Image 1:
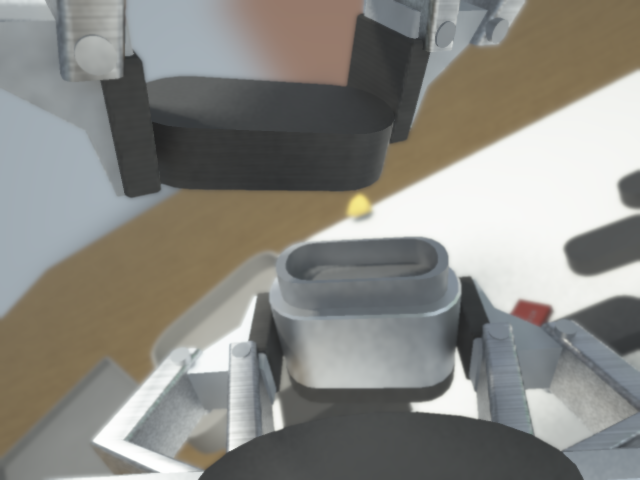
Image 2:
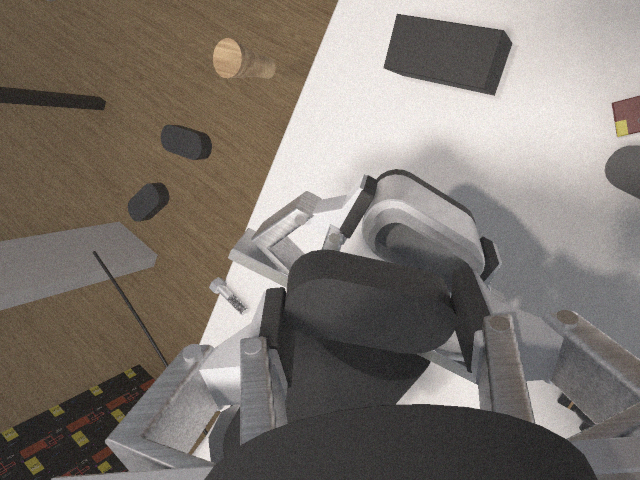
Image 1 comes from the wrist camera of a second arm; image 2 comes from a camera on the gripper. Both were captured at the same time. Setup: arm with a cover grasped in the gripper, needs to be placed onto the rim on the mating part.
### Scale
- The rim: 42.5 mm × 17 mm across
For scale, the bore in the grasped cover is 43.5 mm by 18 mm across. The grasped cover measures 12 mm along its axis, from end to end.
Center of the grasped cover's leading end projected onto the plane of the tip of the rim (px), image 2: (376, 242)
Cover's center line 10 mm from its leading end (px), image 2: (371, 313)
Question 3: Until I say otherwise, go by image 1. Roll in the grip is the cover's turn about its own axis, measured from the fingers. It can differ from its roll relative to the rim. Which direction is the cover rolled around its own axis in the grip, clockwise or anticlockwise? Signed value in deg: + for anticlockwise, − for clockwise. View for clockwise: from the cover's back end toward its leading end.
-23.2
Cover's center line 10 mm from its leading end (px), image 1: (268, 114)
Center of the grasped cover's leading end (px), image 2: (368, 288)
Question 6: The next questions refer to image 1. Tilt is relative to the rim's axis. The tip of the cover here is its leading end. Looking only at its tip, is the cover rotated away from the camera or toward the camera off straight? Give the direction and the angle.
Away from the camera, 5.6°
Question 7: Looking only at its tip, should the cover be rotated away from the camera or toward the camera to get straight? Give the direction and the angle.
Toward the camera, 5.6°
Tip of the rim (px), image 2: (423, 258)
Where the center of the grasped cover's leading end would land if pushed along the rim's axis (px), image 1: (290, 271)
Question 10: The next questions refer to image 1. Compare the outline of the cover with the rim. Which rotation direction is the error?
Counterclockwise
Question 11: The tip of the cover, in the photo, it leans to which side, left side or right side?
left
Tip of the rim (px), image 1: (360, 258)
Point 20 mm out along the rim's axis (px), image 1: (354, 187)
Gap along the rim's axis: 29.7 mm
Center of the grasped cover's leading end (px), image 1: (266, 160)
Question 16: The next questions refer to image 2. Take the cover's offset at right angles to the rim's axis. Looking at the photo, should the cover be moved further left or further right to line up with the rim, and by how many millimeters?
Further right, 16.7 mm
